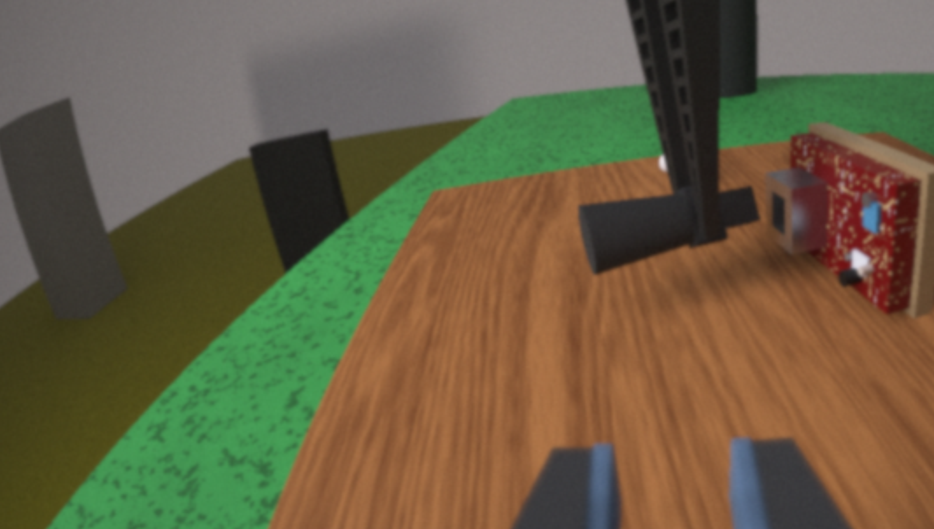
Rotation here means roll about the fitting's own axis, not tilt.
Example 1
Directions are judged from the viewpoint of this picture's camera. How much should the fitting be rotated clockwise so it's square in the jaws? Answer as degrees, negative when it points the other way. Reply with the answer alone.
18
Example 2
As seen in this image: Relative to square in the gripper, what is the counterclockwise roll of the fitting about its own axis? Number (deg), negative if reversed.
18
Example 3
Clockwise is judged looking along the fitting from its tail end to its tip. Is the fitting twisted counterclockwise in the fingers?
Yes
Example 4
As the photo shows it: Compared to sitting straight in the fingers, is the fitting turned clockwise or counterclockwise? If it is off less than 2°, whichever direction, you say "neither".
Counterclockwise
